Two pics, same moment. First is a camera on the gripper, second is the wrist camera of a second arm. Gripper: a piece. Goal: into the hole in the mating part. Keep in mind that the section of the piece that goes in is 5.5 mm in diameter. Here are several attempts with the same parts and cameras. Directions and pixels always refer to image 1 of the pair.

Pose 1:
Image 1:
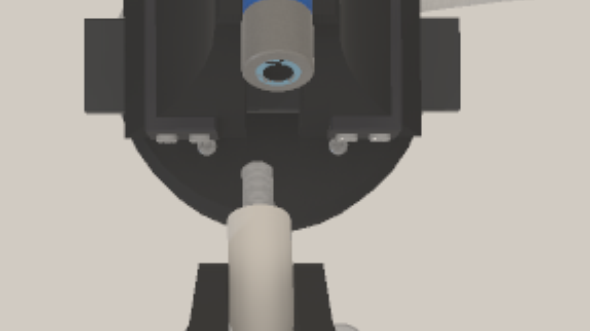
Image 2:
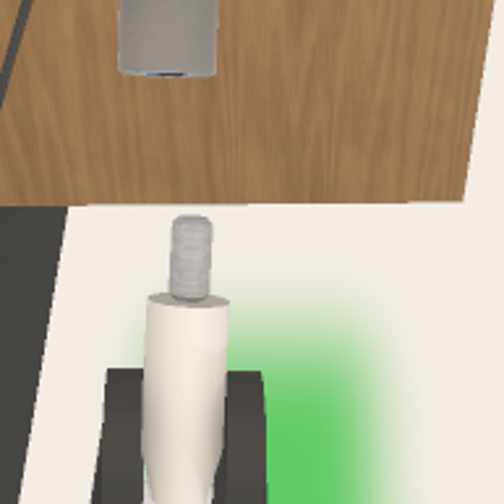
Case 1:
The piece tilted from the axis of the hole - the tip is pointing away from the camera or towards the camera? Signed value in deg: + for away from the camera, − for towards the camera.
2
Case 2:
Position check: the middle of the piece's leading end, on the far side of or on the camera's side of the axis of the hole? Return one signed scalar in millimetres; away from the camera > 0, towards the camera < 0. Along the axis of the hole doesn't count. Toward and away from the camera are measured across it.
1.4
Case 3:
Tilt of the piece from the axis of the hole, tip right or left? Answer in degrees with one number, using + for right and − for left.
-1
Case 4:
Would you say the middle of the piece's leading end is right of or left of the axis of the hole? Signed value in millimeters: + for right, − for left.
-4.0
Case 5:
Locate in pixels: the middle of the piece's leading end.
[257, 166]
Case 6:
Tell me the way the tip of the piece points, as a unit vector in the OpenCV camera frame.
[-0.03, -0.89, 0.46]

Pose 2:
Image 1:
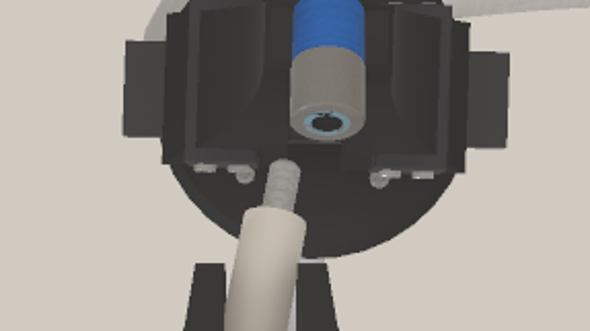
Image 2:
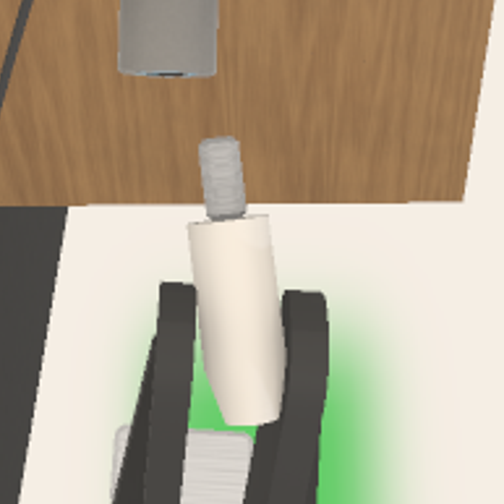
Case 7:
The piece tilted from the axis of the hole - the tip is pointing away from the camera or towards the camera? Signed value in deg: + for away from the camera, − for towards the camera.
-2
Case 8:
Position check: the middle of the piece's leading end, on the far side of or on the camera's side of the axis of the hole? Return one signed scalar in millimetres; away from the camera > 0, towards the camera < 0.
0.0
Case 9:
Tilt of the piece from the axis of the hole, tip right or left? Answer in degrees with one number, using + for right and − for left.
8
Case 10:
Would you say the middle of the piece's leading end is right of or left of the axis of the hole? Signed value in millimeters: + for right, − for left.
-7.1
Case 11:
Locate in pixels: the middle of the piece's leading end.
[286, 164]
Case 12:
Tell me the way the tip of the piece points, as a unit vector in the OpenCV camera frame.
[0.18, -0.91, 0.36]

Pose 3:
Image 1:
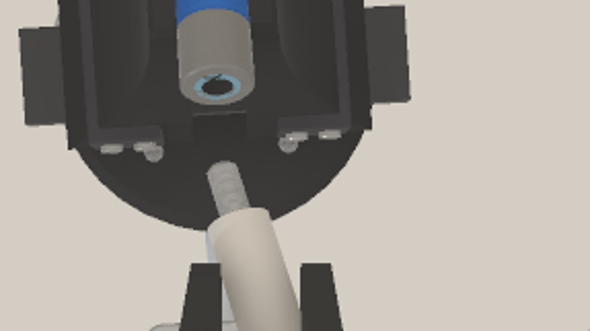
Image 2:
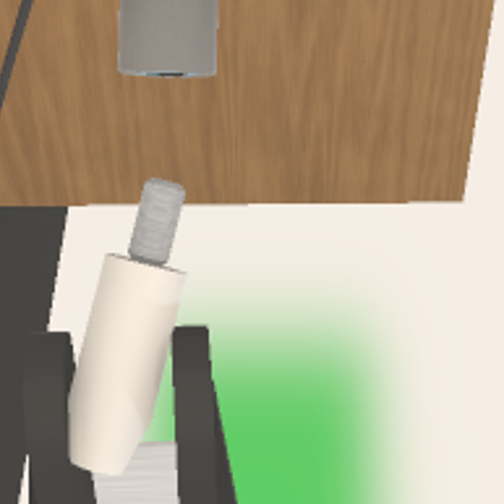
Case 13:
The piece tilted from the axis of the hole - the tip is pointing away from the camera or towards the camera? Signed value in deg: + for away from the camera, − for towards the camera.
-3
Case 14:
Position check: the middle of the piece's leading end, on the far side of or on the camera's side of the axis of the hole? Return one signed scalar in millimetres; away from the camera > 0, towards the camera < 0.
2.9
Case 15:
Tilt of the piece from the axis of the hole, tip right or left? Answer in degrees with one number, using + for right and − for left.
-12
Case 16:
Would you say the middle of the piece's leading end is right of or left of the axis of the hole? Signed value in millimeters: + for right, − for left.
-0.4
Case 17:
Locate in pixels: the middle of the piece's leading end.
[220, 166]
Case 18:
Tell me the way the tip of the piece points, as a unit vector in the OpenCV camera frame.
[-0.29, -0.90, 0.32]

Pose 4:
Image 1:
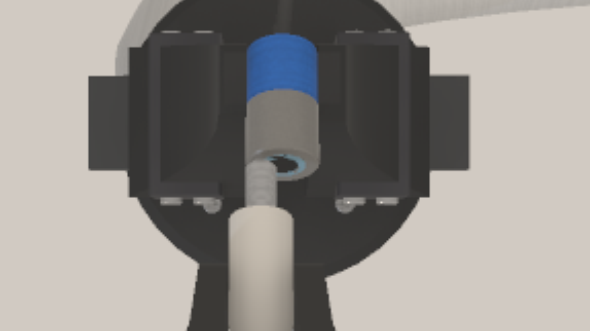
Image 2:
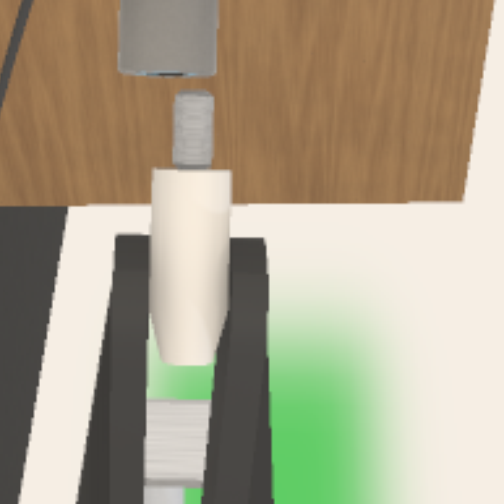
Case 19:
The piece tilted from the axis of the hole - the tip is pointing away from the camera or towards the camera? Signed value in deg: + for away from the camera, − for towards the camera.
1
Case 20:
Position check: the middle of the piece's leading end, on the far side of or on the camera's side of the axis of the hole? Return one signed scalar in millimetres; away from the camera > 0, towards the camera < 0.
-4.1
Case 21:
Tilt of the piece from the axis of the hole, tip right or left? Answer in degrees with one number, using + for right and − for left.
0
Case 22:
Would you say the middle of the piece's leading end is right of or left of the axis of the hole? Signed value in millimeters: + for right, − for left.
-3.9
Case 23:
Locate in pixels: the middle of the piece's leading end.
[261, 164]
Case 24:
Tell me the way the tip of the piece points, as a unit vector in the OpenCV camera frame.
[0.00, -0.91, 0.41]
